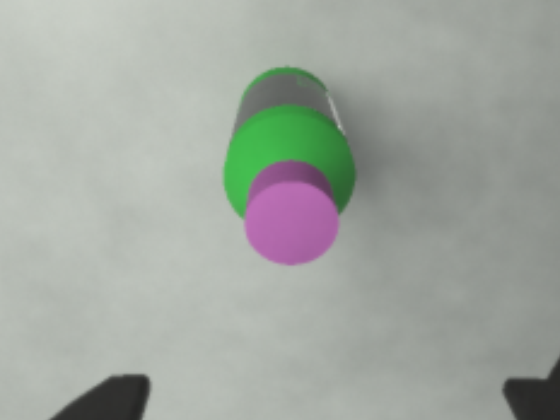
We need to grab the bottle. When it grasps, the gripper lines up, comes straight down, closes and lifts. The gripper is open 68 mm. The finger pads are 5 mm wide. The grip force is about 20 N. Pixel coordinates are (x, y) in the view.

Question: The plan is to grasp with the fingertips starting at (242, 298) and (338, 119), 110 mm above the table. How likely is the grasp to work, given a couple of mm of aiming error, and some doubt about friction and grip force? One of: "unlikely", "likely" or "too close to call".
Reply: likely
